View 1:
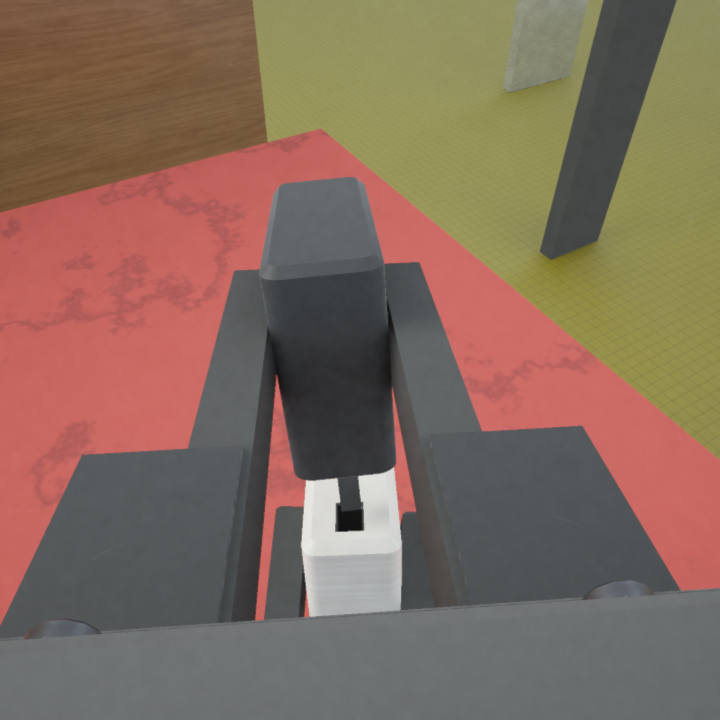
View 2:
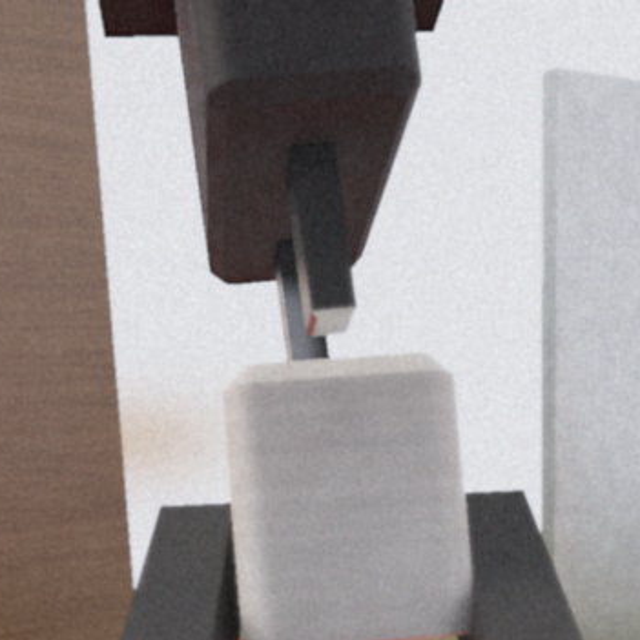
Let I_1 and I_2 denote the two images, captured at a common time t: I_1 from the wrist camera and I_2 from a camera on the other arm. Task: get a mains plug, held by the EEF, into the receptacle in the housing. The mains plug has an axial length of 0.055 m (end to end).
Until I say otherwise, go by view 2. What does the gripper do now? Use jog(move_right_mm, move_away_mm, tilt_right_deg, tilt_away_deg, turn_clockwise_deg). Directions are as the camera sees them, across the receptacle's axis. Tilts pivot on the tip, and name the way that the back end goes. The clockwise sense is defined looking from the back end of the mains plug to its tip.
jog(0.0, 0.1, 3, 0, 2)
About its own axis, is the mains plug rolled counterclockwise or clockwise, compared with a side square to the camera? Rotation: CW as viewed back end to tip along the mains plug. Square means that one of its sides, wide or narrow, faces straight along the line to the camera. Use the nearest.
Counterclockwise
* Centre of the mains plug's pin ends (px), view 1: (348, 464)
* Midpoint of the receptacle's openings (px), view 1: (349, 479)
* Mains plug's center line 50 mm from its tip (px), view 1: (322, 243)
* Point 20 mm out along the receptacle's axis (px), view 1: (345, 404)
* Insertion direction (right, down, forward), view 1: [0.03, 0.85, 0.52]
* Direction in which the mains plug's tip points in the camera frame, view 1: [0.08, 0.85, 0.52]
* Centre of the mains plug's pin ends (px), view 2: (320, 359)
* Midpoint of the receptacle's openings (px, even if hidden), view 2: (324, 404)
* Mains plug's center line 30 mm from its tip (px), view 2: (280, 59)
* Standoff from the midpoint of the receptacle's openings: 4.4 mm
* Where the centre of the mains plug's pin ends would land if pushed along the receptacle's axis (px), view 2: (324, 404)
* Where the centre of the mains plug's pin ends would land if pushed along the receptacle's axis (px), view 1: (349, 479)
